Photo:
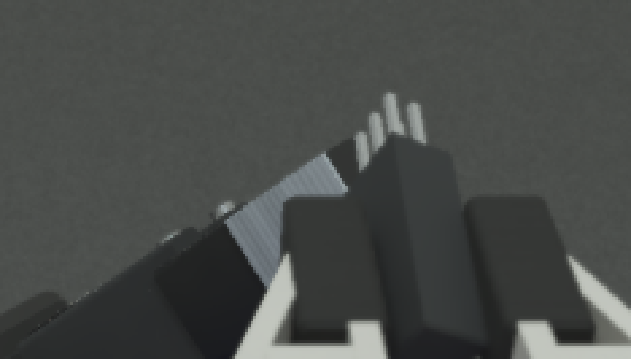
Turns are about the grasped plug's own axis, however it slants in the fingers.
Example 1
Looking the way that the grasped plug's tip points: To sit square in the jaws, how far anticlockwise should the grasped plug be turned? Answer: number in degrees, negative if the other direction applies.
25
